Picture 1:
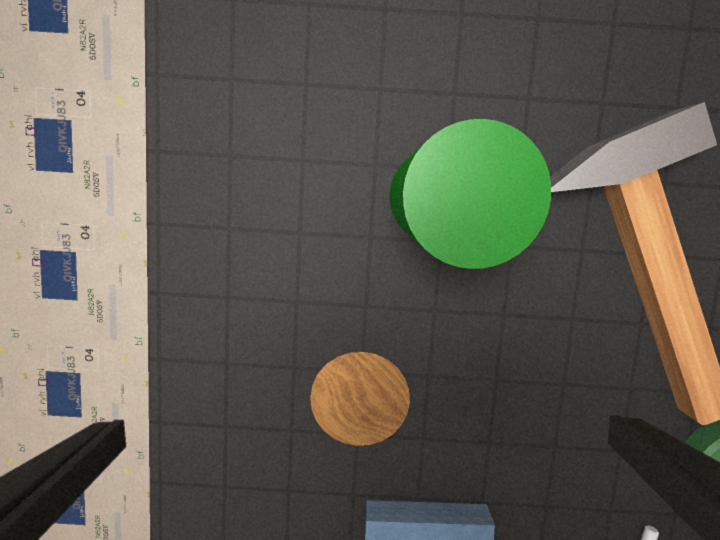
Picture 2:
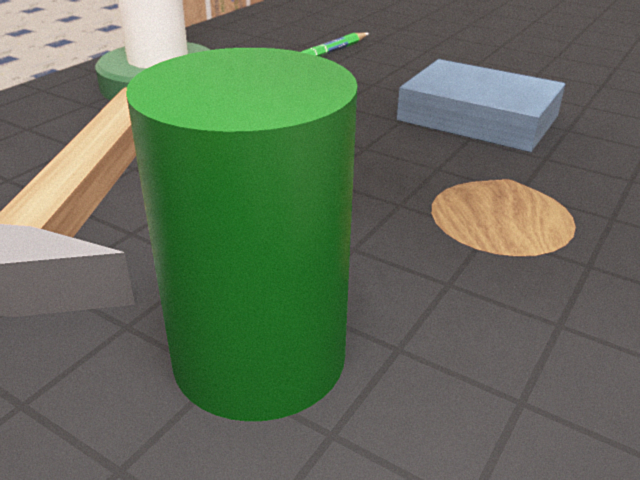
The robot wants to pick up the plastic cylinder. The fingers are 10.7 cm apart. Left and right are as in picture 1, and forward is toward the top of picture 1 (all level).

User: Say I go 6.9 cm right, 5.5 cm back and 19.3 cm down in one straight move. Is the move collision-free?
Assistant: Yes.
